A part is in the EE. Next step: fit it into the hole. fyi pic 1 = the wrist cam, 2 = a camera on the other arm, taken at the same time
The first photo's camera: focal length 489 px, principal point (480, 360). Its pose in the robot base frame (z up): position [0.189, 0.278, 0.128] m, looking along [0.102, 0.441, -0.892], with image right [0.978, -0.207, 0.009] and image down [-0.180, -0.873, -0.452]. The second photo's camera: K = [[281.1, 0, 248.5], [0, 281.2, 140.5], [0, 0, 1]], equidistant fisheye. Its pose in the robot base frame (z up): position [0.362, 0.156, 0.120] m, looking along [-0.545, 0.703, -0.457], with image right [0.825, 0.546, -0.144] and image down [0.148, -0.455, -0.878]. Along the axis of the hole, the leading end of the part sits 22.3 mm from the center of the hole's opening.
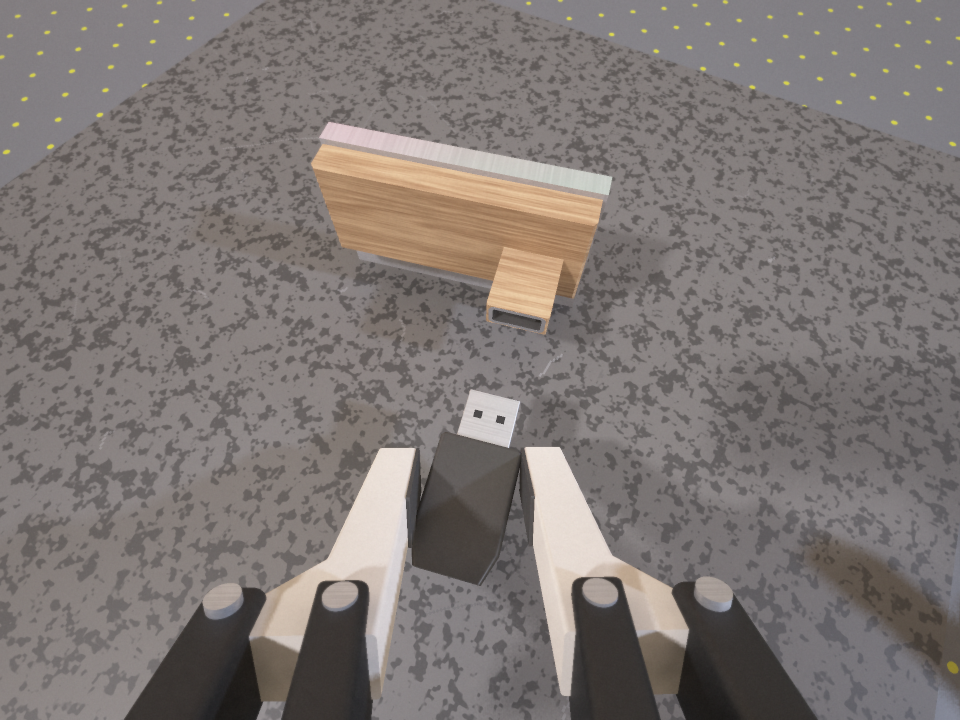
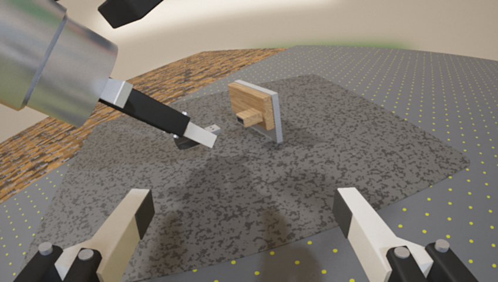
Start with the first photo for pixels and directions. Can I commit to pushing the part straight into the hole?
Yes. It's lined up and straight, so push it straight in.
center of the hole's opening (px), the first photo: (516, 320)
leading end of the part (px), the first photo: (495, 398)
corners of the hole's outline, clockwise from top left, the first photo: (492, 309), (542, 320), (539, 330), (492, 319)
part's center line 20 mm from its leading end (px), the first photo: (472, 480)
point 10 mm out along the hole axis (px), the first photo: (507, 353)
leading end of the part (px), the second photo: (218, 128)
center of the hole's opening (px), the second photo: (240, 120)
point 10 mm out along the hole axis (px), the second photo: (230, 124)
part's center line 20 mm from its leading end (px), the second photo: (197, 136)
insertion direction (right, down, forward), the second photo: [0.86, -0.34, 0.38]
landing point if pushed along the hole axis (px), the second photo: (240, 120)
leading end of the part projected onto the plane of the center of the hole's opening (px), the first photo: (516, 319)
